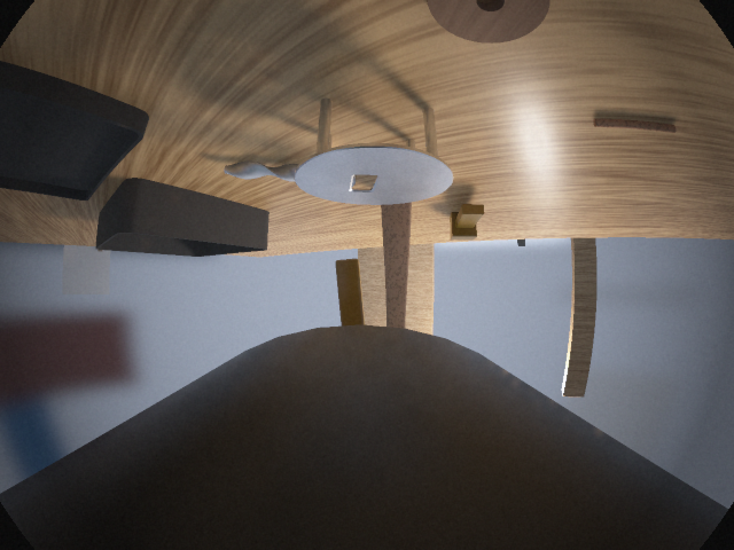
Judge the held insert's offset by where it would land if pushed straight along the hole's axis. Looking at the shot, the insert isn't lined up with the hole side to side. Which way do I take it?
Right
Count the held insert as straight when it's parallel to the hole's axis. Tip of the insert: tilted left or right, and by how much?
Left by 6°
